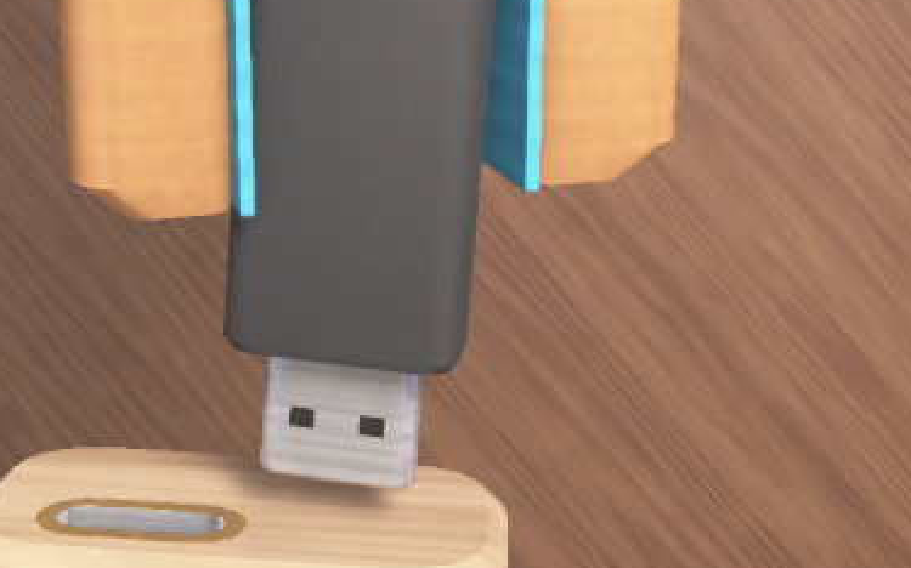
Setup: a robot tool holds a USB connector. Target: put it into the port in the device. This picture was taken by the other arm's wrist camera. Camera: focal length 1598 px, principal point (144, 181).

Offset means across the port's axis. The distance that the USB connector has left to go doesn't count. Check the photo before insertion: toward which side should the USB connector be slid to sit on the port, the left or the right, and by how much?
The left, 10.4 mm

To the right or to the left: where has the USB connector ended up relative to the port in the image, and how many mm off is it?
To the right, 10.4 mm

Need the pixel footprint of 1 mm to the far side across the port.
6.9

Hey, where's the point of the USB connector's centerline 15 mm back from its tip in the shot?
(355, 197)

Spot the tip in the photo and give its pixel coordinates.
(336, 475)

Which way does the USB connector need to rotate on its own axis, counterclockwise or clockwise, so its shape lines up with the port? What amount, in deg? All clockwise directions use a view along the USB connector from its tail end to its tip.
Counterclockwise, 4°

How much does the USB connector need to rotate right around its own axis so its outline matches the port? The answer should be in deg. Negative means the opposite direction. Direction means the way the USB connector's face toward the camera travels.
4

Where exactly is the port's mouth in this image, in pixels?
(140, 520)

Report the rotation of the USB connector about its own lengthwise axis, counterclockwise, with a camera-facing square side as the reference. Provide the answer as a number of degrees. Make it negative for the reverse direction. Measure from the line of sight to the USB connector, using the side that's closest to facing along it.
-8

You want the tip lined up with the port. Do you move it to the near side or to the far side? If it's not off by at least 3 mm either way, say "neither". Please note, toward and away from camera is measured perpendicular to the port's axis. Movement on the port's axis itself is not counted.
neither

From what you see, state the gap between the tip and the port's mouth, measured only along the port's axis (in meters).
0.0023 m

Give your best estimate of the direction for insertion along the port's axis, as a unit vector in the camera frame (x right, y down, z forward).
[0.01, 0.99, 0.15]

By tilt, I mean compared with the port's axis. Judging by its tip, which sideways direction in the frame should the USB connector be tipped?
Right

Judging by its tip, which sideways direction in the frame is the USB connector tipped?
Left

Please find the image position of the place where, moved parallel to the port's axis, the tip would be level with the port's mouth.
(336, 516)

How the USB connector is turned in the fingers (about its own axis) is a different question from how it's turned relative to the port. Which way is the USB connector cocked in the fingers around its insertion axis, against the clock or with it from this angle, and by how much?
With the clock, 25°

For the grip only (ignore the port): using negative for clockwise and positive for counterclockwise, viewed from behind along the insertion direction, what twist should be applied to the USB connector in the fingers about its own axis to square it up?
25°
